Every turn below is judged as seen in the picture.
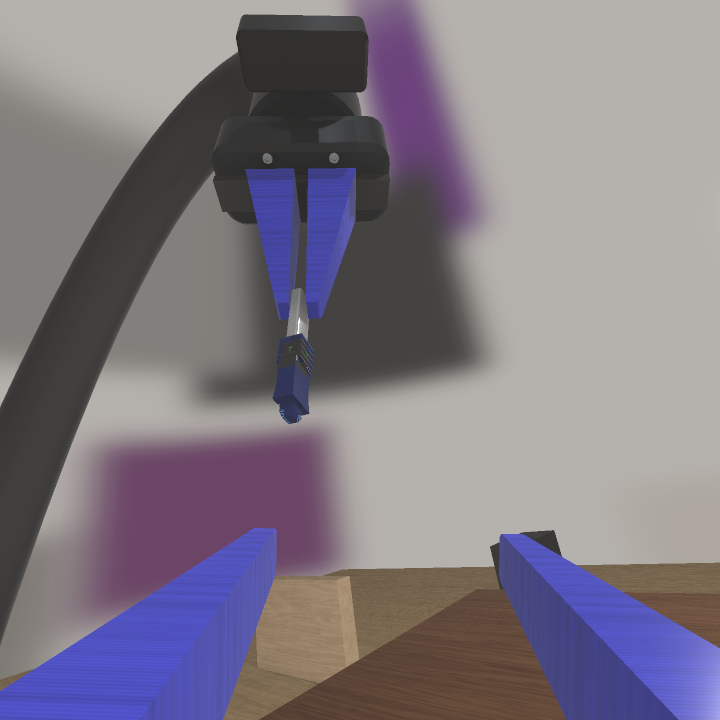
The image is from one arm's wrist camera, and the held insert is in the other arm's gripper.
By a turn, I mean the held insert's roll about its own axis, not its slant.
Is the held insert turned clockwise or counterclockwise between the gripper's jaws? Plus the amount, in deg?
19° counterclockwise

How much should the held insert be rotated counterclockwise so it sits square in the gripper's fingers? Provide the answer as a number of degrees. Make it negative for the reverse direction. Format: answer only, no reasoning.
-19
